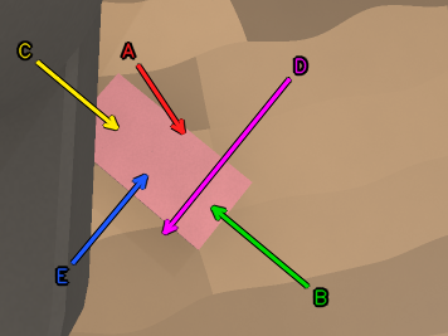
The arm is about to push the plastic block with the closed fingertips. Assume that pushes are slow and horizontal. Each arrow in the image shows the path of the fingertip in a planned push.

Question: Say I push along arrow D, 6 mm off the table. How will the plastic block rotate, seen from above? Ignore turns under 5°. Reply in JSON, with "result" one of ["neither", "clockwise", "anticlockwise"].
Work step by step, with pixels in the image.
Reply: The push goes from [288, 79] to [165, 232].
In the image, it goes mostly down.
The center of mass is at [156, 161].
The push's line passes right of the center of mass.
Pushing down, right of the center of mass, turns it clockwise.
Answer: {"result": "clockwise"}
